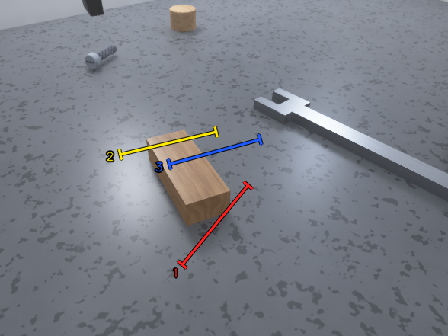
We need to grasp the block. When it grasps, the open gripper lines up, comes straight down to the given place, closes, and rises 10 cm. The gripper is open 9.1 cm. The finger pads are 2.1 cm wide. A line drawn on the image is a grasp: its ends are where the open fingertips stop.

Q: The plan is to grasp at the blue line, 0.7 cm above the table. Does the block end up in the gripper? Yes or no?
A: No
